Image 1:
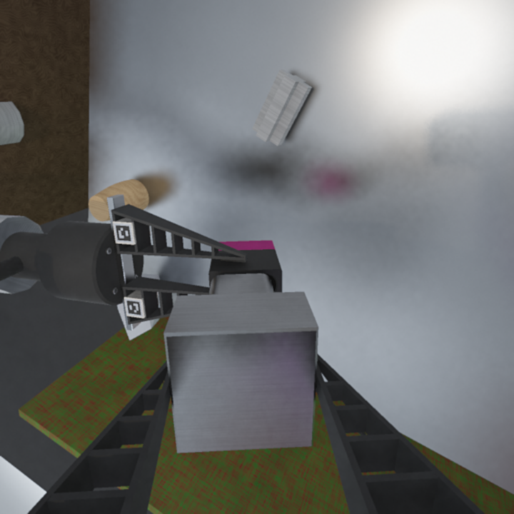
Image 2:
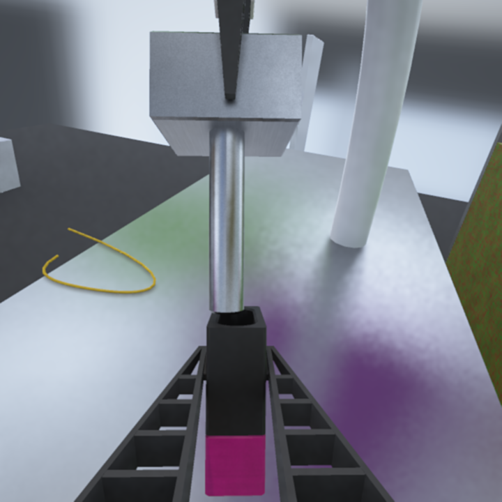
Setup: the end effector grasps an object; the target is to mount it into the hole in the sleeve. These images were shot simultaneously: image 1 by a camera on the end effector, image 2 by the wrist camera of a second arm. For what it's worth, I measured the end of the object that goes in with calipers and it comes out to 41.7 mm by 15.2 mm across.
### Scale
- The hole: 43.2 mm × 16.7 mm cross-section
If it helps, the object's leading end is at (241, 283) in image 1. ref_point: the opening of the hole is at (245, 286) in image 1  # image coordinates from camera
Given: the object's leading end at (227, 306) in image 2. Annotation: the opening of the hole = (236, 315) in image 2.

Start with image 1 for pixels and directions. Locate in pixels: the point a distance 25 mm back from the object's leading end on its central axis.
(241, 299)
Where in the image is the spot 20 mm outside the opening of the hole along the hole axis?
(246, 299)
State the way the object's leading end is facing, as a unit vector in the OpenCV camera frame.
[-0.04, -0.32, 0.95]
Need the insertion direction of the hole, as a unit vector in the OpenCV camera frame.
[-0.05, -0.33, 0.94]
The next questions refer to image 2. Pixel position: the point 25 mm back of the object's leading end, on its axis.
(227, 252)
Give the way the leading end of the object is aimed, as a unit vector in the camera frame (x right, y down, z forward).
[0.00, 1.00, 0.01]
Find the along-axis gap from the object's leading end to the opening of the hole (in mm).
4.9 mm
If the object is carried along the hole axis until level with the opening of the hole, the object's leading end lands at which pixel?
(227, 316)
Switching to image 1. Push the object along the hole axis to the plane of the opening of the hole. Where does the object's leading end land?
(241, 280)
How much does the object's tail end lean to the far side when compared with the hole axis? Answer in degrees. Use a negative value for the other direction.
0
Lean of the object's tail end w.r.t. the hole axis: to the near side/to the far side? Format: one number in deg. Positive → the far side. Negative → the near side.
0
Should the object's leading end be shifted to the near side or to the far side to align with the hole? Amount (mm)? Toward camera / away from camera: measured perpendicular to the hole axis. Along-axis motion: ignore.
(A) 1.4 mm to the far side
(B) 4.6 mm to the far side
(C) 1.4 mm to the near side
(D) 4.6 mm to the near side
B
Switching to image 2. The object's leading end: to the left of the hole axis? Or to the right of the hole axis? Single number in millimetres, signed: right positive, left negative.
-4.5
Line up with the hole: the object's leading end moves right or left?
right
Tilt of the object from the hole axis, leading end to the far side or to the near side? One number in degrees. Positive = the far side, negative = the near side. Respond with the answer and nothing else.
0
